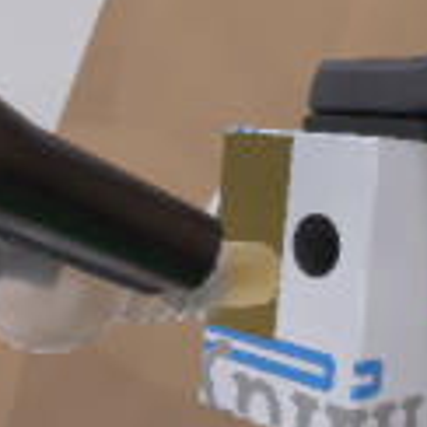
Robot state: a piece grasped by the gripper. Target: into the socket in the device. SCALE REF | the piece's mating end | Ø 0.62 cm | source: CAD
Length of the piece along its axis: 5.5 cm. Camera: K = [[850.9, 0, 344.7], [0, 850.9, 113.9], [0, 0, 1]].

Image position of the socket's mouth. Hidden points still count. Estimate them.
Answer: (315, 245)
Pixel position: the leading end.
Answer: (260, 273)
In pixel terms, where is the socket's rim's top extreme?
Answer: (314, 212)
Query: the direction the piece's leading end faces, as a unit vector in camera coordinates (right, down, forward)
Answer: [0.63, 0.15, 0.76]
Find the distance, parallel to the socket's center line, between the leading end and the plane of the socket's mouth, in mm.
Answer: 7.1 mm
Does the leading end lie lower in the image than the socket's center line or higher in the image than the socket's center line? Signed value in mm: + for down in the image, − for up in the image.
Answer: +2.7
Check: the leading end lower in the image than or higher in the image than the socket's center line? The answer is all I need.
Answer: Lower
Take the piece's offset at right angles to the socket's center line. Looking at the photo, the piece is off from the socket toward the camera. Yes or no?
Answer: No
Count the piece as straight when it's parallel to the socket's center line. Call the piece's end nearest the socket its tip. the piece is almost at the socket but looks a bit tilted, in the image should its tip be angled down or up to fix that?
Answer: its tip should be angled up.
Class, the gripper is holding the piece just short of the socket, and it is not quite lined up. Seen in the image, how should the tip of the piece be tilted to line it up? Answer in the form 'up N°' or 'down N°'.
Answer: up 2.9°
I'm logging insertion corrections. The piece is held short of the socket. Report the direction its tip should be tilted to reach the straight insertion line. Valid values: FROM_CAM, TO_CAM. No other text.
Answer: TO_CAM
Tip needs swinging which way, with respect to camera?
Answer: Toward the camera.
